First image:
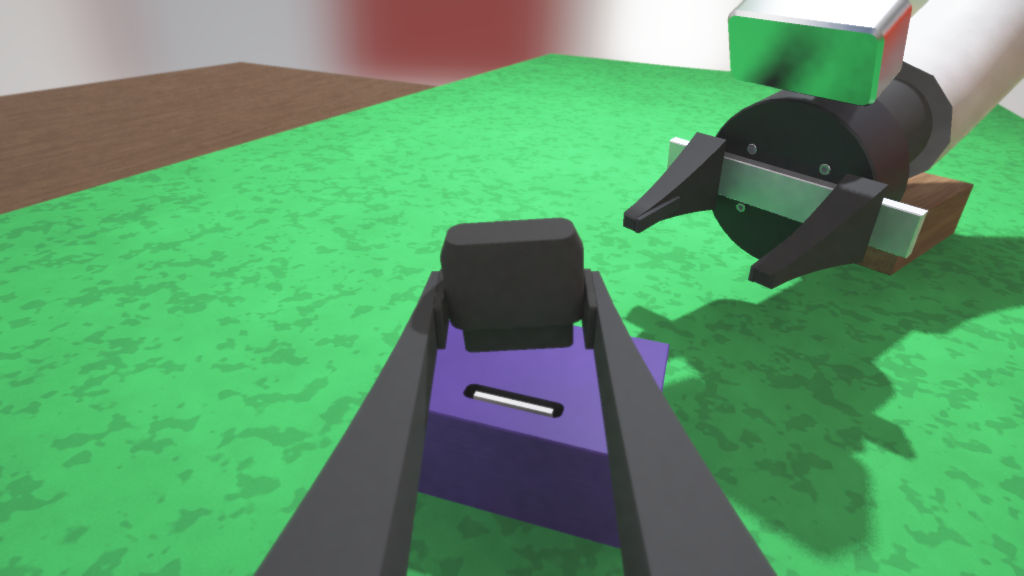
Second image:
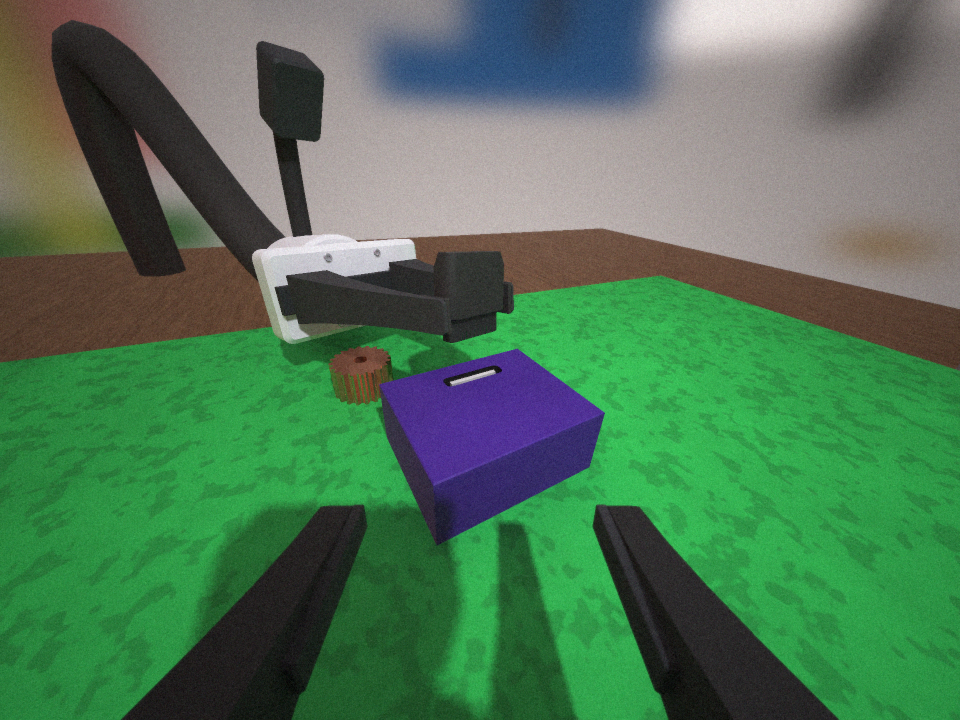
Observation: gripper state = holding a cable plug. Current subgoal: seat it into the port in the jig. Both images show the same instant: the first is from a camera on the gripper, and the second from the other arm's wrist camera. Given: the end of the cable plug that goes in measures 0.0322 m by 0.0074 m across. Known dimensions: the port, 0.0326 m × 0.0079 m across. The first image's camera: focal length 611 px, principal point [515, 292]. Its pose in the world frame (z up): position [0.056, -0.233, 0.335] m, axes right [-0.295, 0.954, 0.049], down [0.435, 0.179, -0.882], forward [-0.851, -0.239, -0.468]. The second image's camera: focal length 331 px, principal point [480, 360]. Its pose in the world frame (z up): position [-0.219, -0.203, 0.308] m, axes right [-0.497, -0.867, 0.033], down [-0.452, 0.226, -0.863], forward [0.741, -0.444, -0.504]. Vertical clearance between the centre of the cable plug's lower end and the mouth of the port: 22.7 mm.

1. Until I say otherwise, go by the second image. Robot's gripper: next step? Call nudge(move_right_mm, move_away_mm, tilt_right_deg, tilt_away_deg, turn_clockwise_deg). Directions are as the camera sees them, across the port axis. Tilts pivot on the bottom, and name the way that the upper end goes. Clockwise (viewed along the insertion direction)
nudge(1.6, -0.5, 1, -10, 17)
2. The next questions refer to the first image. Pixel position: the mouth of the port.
[513, 400]
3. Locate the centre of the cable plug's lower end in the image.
[519, 342]
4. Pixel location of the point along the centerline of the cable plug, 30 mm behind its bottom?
[512, 257]
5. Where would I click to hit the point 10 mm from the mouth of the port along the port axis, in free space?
[514, 374]
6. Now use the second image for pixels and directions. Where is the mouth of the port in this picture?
[473, 375]
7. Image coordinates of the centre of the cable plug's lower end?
[471, 335]
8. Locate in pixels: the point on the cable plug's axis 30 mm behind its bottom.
[470, 271]
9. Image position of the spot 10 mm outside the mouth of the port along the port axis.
[473, 358]
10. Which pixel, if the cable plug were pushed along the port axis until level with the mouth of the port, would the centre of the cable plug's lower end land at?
[470, 374]
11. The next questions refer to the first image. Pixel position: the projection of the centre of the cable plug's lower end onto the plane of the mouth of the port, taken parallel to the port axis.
[515, 403]
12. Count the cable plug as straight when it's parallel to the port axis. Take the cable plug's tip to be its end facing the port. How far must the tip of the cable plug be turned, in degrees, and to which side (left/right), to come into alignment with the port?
6 degrees, left
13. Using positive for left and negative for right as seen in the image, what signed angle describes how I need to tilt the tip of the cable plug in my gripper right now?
6°
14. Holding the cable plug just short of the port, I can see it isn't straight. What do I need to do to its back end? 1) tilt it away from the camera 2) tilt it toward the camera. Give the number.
1
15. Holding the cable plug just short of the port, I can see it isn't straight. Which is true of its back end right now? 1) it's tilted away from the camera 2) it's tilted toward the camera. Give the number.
2
